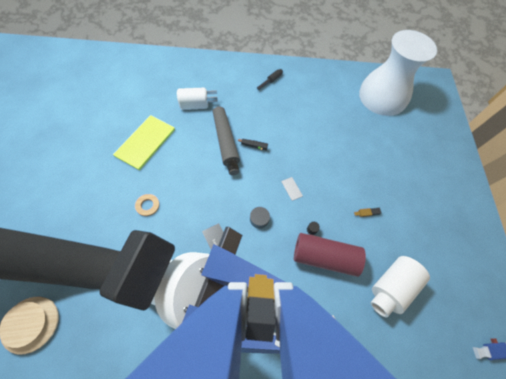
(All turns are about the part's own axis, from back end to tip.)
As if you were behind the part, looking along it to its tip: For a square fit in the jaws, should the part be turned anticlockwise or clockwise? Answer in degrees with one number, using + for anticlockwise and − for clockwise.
5.8
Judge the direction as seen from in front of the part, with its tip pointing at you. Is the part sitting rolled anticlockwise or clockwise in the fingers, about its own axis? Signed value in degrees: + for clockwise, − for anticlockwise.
-5.8
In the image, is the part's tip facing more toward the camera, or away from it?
away
